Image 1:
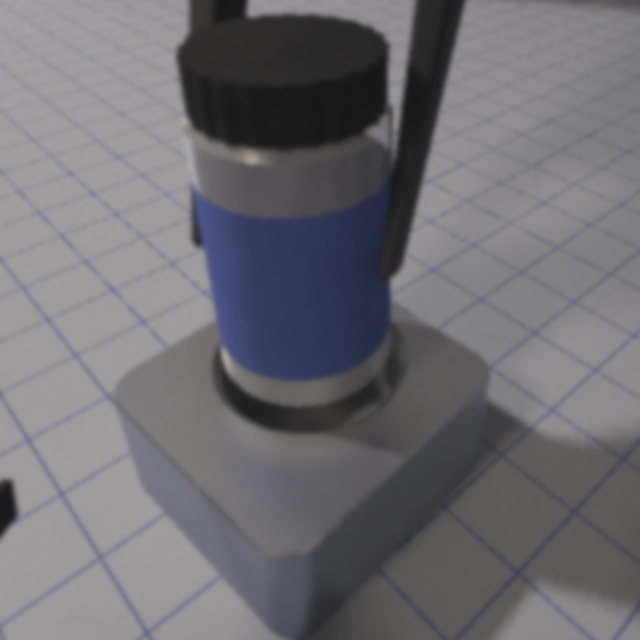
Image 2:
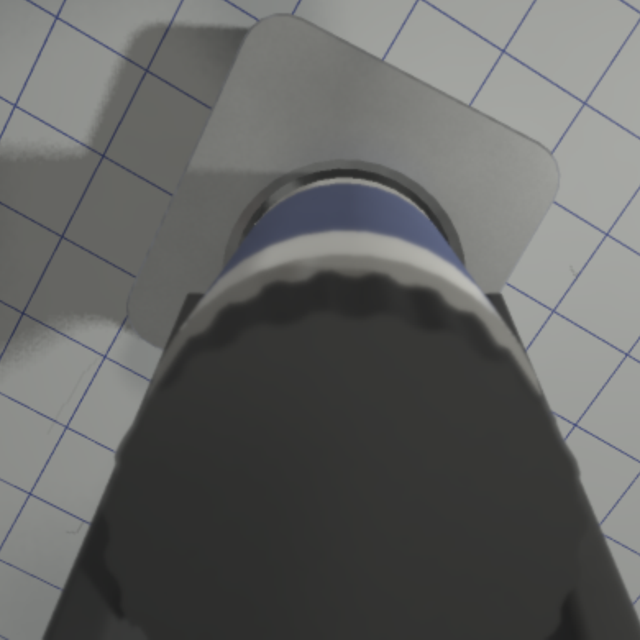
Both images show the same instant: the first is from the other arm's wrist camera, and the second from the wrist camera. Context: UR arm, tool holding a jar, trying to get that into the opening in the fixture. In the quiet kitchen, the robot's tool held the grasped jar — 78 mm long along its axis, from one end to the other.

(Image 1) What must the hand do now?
It's lined up and straight, so guide it straight in.
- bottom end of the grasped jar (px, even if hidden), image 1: (307, 347)
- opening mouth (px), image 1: (311, 356)
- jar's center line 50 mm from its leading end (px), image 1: (294, 174)
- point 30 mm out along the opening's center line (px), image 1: (304, 262)
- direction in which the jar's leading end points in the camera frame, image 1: [0.00, 0.82, 0.57]
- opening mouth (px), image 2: (344, 282)
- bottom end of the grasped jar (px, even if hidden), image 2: (344, 281)
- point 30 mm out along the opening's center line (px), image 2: (343, 333)
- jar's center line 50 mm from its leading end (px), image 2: (344, 392)
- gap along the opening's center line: 4.3 mm
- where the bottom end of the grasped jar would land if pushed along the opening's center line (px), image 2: (344, 275)
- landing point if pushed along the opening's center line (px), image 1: (308, 359)
